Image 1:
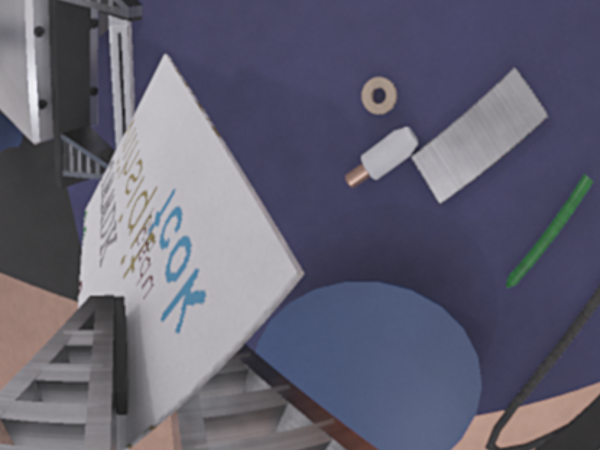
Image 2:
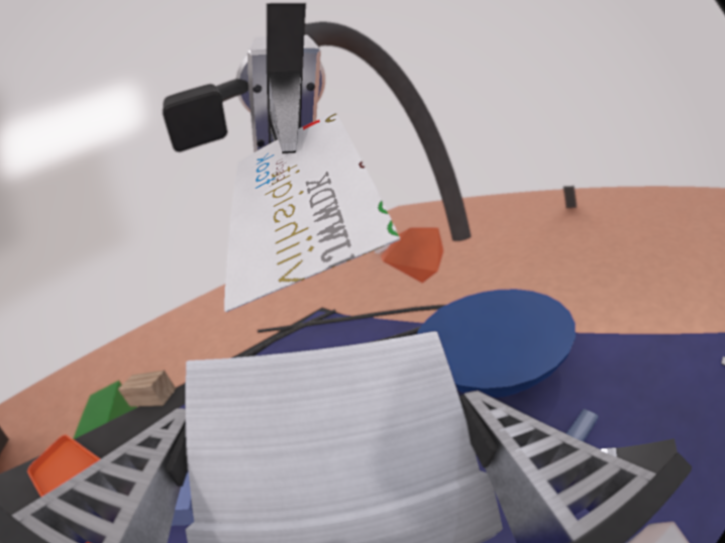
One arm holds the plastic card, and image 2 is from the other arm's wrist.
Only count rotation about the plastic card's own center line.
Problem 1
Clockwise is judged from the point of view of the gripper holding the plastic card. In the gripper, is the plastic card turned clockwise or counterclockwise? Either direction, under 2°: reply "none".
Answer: clockwise
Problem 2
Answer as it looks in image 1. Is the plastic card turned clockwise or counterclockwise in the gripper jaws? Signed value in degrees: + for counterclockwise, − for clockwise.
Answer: -28
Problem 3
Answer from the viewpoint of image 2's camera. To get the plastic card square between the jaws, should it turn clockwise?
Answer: yes
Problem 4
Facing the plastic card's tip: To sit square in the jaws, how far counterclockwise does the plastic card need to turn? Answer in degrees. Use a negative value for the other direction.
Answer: -28
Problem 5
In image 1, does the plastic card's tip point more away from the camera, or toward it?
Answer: away
